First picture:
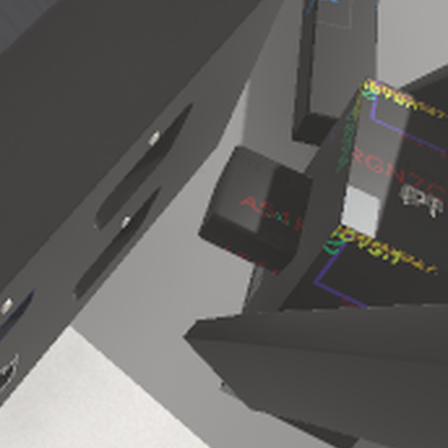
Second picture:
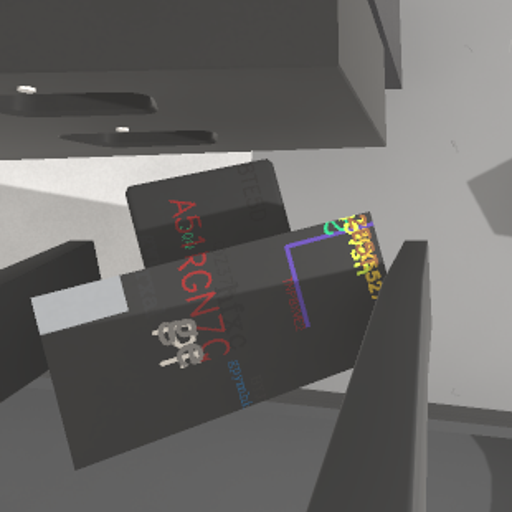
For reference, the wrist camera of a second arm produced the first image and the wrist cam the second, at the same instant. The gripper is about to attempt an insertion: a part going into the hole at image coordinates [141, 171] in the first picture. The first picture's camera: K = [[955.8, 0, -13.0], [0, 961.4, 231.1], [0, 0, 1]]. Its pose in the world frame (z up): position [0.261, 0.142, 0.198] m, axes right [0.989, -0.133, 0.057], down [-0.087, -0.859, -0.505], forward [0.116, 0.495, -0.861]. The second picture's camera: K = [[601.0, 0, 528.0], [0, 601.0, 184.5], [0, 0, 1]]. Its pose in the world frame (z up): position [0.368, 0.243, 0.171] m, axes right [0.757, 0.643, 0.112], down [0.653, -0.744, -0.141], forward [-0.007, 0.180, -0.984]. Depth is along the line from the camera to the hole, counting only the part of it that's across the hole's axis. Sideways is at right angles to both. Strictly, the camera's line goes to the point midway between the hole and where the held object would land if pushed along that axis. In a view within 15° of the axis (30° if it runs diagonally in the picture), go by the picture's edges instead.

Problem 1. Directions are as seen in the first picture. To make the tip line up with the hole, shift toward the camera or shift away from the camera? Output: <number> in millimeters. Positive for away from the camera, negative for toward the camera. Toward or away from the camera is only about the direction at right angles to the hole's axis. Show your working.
The first picture: tip at [216, 192], hole at [141, 171]
The second picture: tip at [202, 175], hole at [67, 105]
Let g be the gap along the axis, d the offset away from the first picture's camera, and s the offset downward in the first picture
s ≈ -3.8 mm
In the first picture it looks 12.9 mm out along the axis: 0.98 g + 0.18 d = 12.9
In the second picture it looks 19.6 mm across the axis (right is positive): 0.92 d - 0.4 s = 19.6
Solving: g = 9.6 mm, d = 19.7 mm
Final answer: -19.7
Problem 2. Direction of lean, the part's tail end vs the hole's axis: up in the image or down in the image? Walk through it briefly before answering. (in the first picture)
Tip at [216, 192]
30 mm back along its center line: [375, 268]
If it were straight, that would be at [367, 291]
The difference has a component of 24.4 px up in the image
At about 5.99 px/mm, that's 24.4 / 5.99 = 4.1 mm
Its tail end leans asin(4.1 / 30) = 8° that way, so its tip points down in the image
Final answer: Up
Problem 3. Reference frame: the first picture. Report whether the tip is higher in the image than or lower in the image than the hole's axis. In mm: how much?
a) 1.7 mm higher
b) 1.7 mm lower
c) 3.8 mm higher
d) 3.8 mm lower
c
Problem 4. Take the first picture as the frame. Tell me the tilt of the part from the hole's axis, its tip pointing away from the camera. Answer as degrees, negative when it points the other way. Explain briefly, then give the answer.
If it were straight, the part would be seen about 84° from end-on
It's seen about 95° from end-on
Its tail end leans 95 - 84 = 11° away from the camera, so its tip points toward the camera
Final answer: -11
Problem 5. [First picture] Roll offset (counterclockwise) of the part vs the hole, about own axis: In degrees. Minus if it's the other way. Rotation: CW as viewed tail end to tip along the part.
-19
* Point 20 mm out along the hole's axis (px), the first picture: [248, 242]
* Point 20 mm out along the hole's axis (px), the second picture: [62, 233]
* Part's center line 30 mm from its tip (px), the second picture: [245, 336]
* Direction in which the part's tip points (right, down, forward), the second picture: [-0.27, -0.96, 0.03]
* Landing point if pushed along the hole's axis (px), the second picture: [202, 124]
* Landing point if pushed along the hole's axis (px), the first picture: [171, 163]
